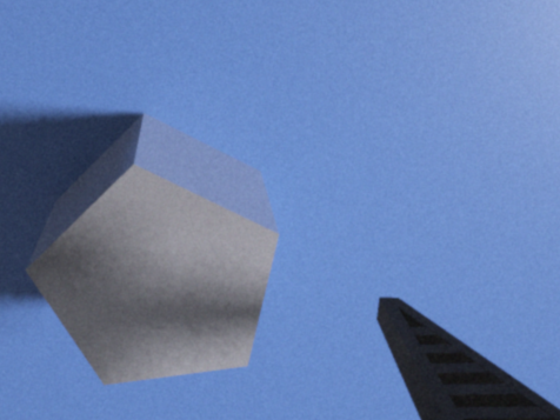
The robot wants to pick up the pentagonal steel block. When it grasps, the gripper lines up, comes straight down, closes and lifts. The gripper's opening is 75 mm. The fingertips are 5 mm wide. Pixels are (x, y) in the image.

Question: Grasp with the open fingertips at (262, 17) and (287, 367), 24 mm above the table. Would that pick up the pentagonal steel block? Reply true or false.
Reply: false
